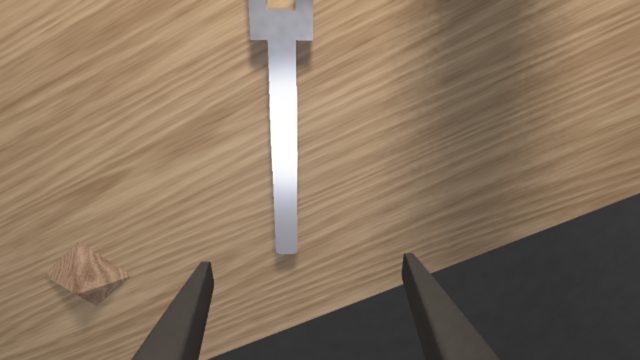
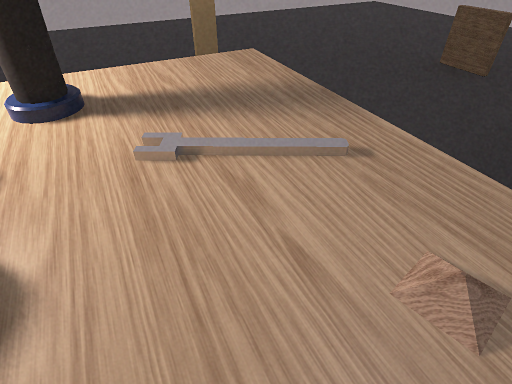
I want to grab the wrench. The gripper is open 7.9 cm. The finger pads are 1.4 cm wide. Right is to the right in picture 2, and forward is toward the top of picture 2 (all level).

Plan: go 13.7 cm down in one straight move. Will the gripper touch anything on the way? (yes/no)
no
